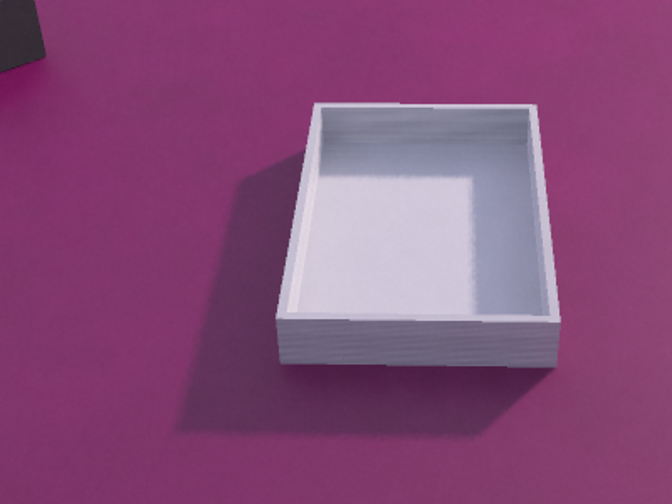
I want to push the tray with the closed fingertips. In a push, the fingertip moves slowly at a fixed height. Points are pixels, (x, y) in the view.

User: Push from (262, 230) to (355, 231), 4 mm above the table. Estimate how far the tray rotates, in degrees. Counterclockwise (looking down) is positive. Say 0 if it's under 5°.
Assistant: 0
